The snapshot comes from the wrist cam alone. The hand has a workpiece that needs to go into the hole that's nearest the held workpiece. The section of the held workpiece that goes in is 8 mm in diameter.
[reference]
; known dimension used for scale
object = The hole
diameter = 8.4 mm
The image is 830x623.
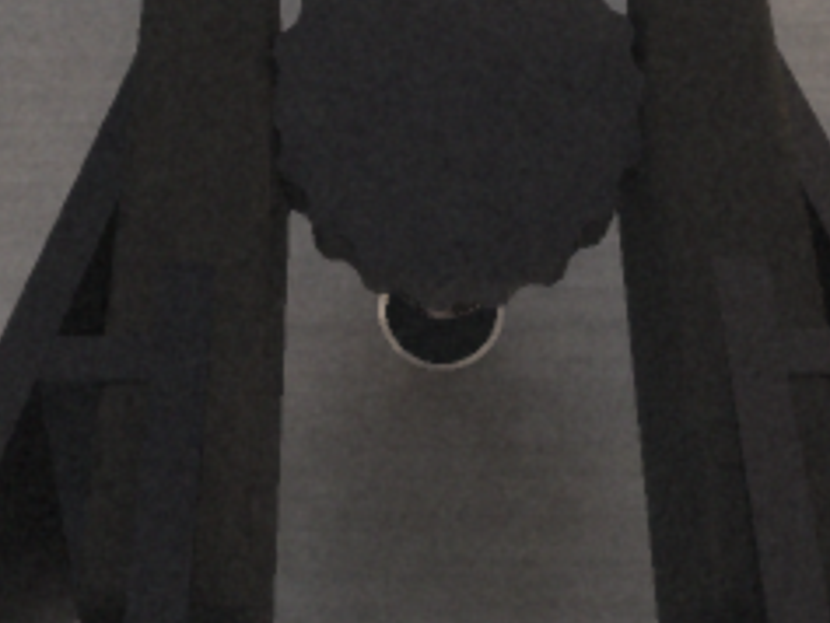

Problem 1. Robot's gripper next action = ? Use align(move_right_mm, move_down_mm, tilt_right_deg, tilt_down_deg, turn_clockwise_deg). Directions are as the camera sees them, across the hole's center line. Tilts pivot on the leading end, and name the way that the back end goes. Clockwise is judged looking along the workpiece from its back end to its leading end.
align(0.0, 0.2, 0, 0, 0)
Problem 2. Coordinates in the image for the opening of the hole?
(441, 306)
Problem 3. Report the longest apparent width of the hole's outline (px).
113
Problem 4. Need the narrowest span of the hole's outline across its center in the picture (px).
112
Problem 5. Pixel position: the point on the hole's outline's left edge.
(384, 306)
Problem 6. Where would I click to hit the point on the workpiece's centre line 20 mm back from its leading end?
(448, 199)
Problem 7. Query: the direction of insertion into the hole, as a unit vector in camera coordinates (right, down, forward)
[0.02, 0.31, 0.95]
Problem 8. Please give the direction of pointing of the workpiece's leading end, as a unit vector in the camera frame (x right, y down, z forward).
[0.02, 0.31, 0.95]
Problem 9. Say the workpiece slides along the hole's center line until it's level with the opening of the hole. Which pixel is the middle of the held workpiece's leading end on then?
(441, 303)
